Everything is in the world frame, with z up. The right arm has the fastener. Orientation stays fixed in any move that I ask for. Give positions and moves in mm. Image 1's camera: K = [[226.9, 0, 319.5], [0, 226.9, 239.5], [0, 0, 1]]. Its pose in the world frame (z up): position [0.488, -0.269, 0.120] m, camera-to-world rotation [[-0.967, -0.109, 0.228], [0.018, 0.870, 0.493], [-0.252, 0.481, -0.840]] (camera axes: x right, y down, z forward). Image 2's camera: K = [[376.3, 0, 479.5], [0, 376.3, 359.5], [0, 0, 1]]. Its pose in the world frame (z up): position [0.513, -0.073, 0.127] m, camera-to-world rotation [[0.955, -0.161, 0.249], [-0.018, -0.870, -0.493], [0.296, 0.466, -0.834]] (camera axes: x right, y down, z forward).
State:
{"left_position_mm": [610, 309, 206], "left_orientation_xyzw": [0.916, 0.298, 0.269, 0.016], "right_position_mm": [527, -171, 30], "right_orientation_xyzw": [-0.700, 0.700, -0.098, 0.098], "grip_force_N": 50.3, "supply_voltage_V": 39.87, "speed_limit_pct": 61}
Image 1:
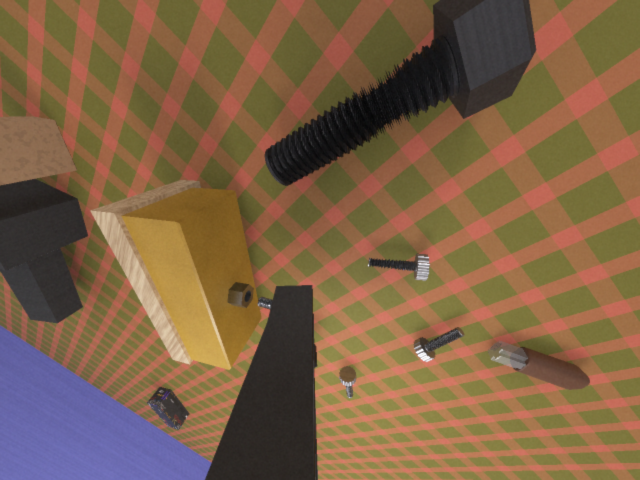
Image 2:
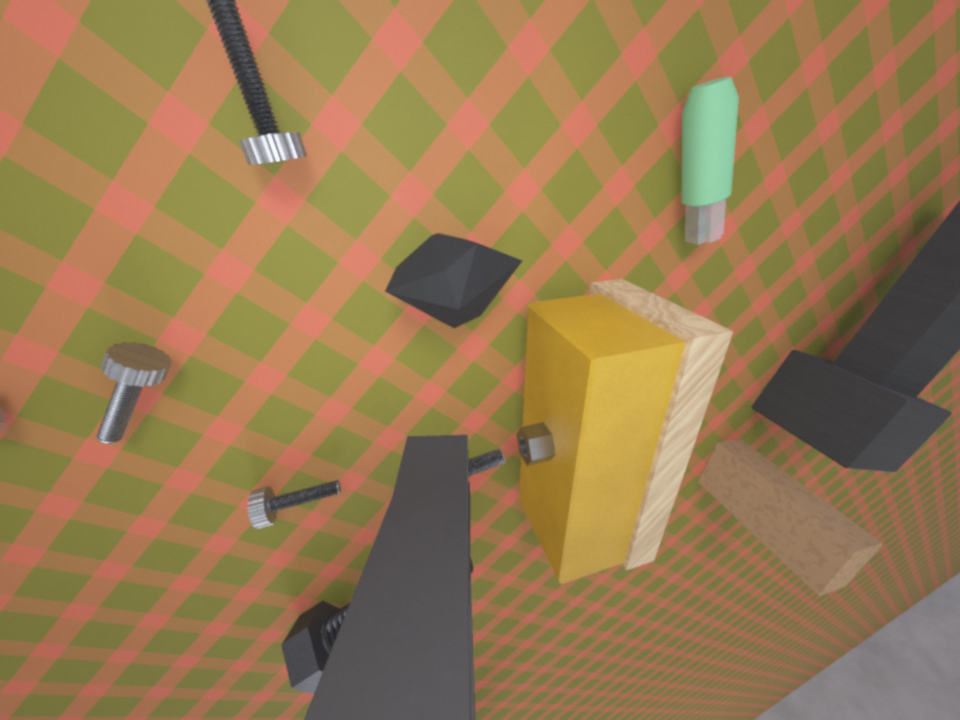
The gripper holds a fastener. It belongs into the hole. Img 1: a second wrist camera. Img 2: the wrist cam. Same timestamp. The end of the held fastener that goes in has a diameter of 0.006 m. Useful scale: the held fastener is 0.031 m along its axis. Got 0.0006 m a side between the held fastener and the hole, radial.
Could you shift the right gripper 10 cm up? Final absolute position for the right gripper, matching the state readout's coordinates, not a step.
[527, -171, 130]
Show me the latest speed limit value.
61%
